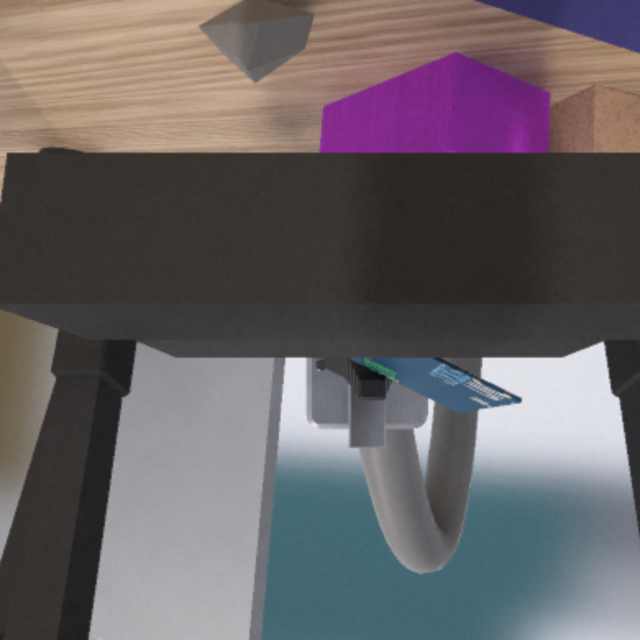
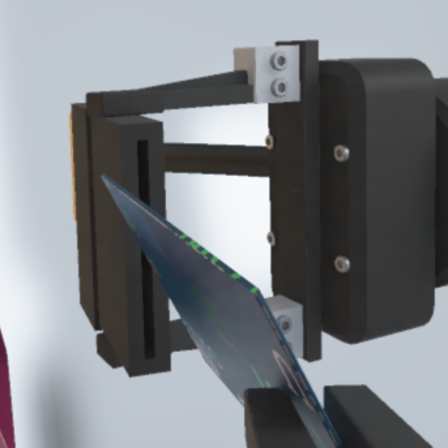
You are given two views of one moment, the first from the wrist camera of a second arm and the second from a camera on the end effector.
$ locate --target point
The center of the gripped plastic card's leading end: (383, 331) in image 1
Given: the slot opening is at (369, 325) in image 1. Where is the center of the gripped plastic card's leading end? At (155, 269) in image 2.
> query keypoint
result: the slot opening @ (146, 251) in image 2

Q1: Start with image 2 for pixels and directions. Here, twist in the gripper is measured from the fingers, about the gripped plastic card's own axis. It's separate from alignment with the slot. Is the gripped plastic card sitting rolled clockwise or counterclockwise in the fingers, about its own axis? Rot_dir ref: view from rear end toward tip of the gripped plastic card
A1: Counterclockwise
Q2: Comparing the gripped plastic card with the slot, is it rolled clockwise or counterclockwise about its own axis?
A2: Counterclockwise
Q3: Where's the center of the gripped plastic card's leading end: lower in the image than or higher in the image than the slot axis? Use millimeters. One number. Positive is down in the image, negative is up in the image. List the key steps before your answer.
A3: Tip at (155, 269), slot at (146, 251)
Gap along the axis ≈ 7.4 mm
Pushed straight in, it lands at (146, 261)
Its miss has a component of 10.0 px down in the image
Scale that way ≈ 3.92 px/mm
Offset = 10.0 / 3.92 = 2.6 mm
So: +2.6
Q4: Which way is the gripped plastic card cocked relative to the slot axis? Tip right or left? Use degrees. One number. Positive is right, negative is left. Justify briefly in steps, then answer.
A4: Tip at (155, 269)
50 mm back along its center line: (237, 353)
If it were straight, that would be at (240, 354)
The difference has a component of 2.8 px left
At about 5.49 px/mm, that's 2.8 / 5.49 = 0.5 mm
Its rear end leans asin(0.5 / 50) = 1° that way, so its tip points right
So: +1
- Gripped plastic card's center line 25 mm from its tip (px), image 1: (379, 346)
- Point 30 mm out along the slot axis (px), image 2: (186, 289)
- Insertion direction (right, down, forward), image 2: [-0.24, -0.09, 0.97]
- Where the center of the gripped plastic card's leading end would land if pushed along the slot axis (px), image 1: (384, 325)
